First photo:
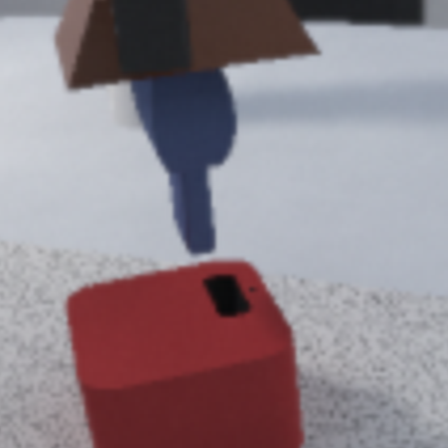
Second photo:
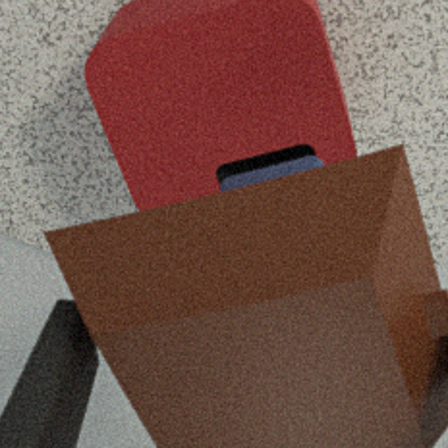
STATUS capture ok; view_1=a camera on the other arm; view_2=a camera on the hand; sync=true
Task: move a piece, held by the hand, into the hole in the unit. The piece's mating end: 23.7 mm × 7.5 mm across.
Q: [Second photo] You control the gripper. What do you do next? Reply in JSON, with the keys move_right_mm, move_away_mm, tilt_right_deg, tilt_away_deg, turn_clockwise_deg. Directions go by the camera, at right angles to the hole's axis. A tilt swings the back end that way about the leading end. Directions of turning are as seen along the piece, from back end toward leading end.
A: {"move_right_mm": -1.5, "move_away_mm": 6.7, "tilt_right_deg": 1, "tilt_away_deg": 0, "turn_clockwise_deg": 1}

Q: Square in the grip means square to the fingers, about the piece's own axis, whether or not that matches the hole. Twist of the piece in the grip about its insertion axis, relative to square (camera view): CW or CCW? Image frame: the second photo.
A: CCW
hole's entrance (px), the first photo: (226, 294)
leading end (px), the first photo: (195, 236)
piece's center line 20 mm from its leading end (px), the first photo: (187, 165)
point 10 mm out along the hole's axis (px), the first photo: (222, 261)
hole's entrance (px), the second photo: (267, 169)
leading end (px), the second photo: (273, 179)
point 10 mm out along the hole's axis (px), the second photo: (266, 189)
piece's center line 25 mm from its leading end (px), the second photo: (272, 242)
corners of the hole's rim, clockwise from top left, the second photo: (212, 166), (312, 140), (321, 172), (223, 196)
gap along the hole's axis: 16.9 mm
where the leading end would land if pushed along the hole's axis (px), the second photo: (273, 145)
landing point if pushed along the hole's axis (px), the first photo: (202, 293)

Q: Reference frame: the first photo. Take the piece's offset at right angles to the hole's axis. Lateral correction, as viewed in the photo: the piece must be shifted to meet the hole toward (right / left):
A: Right

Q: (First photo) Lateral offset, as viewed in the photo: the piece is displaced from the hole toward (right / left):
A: Left
